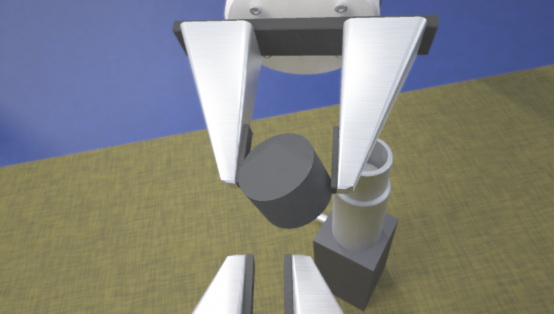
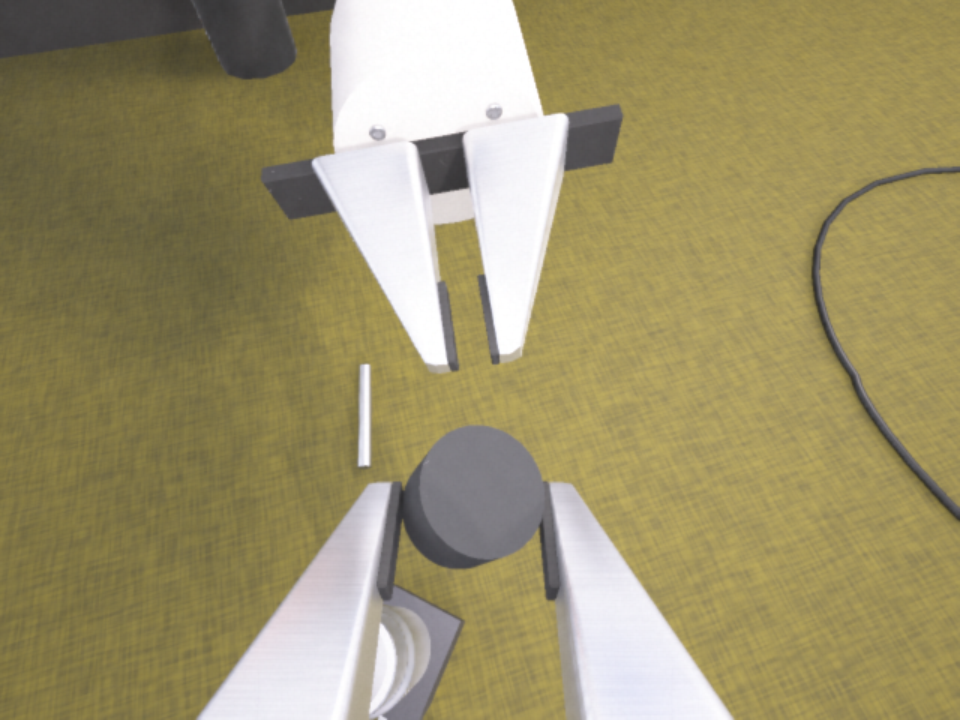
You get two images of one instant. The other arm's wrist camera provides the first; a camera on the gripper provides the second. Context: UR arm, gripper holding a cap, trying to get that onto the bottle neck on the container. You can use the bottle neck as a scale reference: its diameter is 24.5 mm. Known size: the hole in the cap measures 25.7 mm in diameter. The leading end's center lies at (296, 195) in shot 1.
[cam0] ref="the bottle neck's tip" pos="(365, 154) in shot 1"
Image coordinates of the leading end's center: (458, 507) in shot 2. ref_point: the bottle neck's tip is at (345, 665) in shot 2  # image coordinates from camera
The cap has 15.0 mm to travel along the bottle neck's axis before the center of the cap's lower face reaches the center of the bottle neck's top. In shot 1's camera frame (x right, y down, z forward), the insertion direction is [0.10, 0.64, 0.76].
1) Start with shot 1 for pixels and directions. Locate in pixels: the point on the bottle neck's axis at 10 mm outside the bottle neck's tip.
(367, 139)

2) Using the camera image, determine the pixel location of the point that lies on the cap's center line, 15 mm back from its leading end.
(280, 172)

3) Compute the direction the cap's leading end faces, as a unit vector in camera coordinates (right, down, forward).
[0.43, 0.60, 0.68]

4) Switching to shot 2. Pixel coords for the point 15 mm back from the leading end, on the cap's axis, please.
(478, 492)

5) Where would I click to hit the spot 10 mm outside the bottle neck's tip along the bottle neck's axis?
(334, 669)

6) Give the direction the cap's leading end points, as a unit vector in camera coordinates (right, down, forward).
[-0.33, 0.47, 0.82]

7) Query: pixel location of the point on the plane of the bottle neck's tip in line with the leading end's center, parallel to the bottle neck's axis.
(460, 518)

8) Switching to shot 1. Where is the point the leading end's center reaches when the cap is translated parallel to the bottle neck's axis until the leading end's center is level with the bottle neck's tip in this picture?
(298, 215)

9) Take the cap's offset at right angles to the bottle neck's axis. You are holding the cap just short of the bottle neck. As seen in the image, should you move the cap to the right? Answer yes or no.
Yes

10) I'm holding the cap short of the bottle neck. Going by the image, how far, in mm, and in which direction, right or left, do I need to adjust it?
27.8 mm, right

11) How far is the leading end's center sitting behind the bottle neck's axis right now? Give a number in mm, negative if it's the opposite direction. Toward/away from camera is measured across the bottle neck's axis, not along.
-34.0

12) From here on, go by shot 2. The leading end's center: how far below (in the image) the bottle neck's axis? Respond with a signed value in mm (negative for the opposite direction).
-34.4
